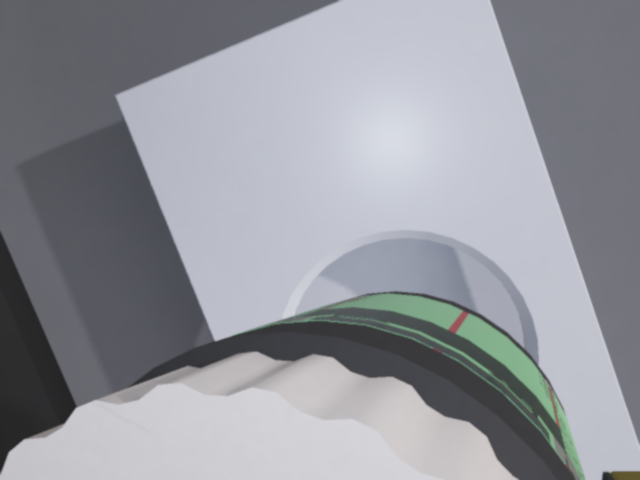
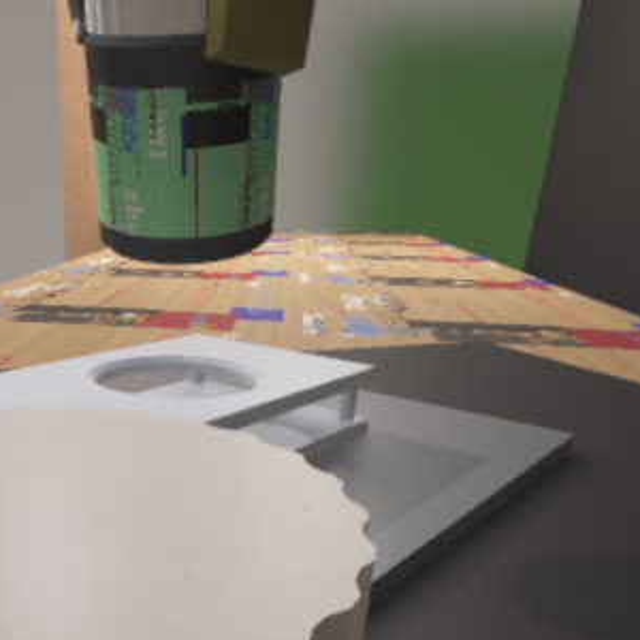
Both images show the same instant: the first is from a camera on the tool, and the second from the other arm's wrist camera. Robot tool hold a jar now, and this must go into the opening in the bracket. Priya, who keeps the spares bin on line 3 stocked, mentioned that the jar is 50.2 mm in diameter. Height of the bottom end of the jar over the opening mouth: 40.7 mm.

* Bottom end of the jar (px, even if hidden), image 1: (401,452)
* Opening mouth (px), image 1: (404,358)
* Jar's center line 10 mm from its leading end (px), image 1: (389,475)
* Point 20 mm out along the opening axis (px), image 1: (407,394)
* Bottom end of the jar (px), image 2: (186,238)
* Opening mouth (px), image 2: (176,374)
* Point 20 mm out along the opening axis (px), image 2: (178,309)
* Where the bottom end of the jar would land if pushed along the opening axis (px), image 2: (181,375)
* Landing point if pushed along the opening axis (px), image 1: (398,363)
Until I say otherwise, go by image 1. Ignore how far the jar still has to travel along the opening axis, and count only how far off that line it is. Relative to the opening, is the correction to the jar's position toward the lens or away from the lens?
Toward the lens
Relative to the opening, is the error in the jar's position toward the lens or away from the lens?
Away from the lens
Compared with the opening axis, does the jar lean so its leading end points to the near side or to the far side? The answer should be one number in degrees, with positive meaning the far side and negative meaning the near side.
10
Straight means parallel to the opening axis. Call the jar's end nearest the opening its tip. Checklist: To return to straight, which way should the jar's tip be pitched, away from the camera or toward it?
The tip should be pitched 10° toward the camera.
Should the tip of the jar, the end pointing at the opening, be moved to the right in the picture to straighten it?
No
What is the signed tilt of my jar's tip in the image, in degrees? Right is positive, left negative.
10°
